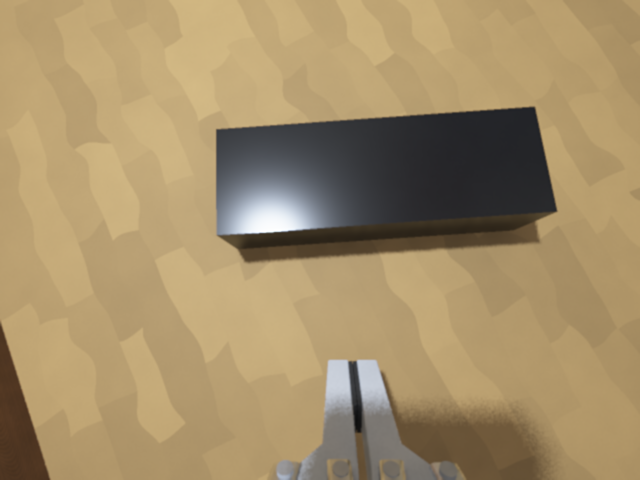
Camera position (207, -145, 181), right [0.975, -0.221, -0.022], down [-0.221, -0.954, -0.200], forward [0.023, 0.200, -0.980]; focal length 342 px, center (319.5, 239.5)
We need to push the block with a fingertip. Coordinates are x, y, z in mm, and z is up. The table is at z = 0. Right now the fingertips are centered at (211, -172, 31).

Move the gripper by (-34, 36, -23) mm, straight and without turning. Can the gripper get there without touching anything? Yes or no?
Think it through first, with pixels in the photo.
Path of the gripper's tip: (352, 373) to (265, 306)
Height above the table: 31 mm to 8 mm
Nothing is in the way.
Answer: Yes

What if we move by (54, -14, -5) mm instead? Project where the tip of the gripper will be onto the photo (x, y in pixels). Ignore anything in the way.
(483, 376)
